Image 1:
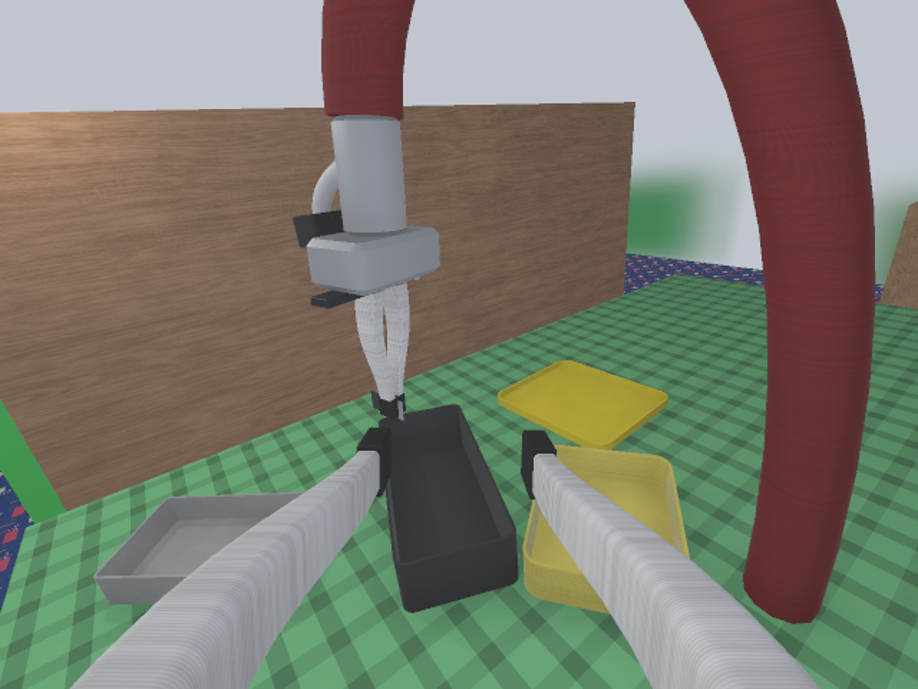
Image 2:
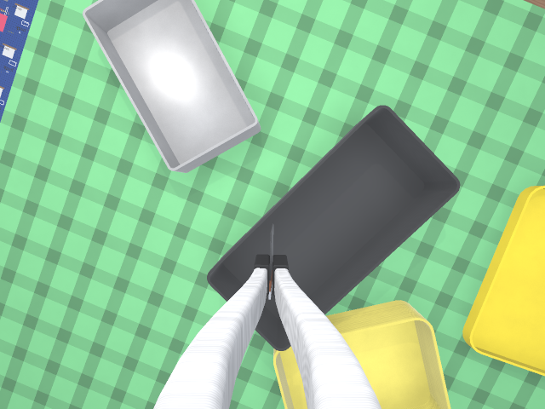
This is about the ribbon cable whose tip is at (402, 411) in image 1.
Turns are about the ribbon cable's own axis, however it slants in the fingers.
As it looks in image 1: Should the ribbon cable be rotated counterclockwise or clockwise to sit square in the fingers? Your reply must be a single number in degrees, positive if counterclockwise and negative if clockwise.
-3

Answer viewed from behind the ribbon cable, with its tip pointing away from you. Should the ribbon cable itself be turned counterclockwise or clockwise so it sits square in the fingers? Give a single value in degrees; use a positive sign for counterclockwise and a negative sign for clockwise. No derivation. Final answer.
3

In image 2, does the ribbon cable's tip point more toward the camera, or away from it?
away
